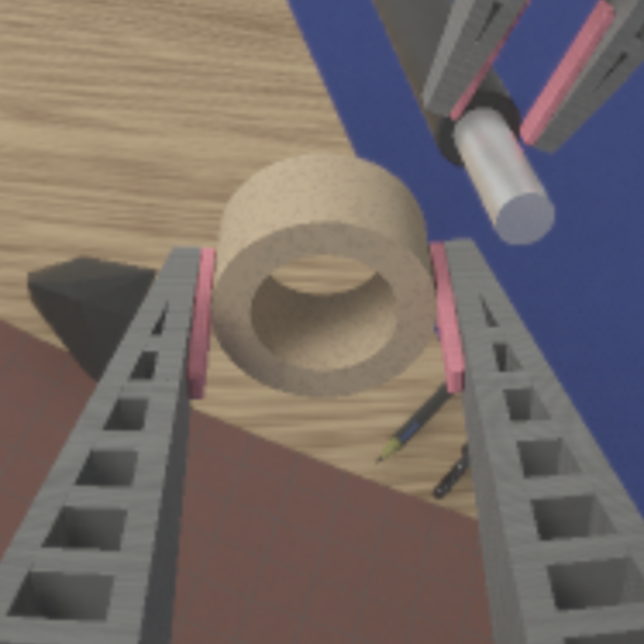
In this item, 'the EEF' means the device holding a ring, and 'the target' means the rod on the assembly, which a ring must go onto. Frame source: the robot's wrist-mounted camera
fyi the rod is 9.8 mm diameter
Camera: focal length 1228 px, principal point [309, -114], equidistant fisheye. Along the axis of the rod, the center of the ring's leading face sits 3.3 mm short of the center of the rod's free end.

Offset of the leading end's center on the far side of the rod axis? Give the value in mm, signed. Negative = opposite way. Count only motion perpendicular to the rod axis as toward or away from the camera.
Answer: -12.4
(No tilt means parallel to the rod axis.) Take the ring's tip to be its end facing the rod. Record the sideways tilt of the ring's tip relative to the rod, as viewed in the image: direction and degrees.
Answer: Right, 7°
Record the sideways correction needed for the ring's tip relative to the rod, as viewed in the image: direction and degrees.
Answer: Left, 7°
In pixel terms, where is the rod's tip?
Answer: [525, 219]
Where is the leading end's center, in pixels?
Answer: [322, 240]
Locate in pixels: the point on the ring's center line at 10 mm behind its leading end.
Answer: [323, 279]
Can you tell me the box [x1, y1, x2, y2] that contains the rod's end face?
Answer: [495, 193, 554, 244]
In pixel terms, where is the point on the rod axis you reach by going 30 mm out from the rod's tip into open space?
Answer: [584, 333]
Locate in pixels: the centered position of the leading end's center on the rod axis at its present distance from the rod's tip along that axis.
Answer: [531, 230]
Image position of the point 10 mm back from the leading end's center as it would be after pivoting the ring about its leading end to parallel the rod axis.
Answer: [331, 279]
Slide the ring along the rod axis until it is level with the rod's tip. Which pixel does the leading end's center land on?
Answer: [319, 229]
